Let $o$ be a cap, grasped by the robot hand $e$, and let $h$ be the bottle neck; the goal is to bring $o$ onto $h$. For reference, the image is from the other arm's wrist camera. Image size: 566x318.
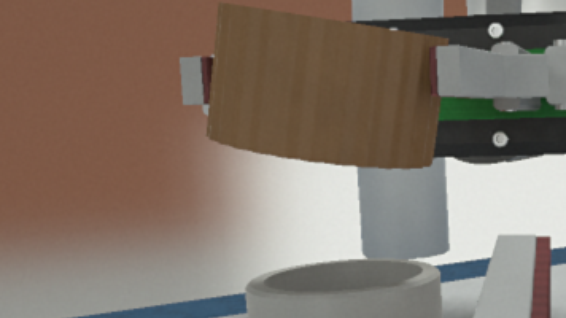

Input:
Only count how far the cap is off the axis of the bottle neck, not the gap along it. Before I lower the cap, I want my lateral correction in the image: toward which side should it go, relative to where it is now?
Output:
The right.
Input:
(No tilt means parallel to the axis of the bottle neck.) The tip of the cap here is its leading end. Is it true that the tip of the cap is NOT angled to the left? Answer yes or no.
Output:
no
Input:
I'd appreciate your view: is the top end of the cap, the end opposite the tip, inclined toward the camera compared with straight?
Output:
Yes
